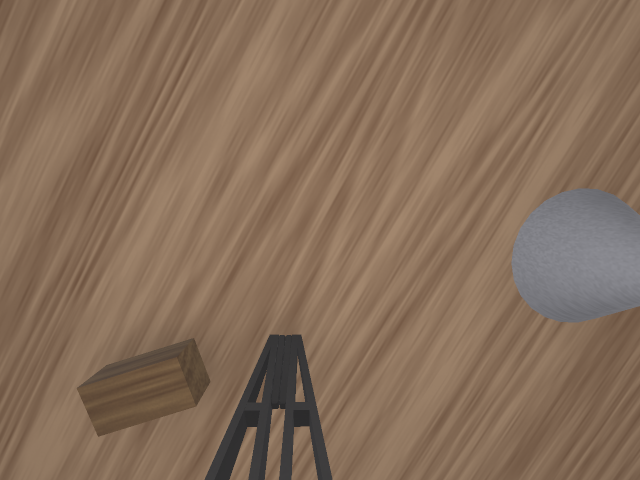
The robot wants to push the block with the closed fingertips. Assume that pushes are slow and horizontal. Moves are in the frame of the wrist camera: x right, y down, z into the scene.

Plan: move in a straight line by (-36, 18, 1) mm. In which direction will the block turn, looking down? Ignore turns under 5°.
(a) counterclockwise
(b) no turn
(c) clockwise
c

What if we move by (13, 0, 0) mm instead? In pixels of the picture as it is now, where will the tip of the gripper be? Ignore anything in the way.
(318, 338)

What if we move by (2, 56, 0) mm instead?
(290, 479)
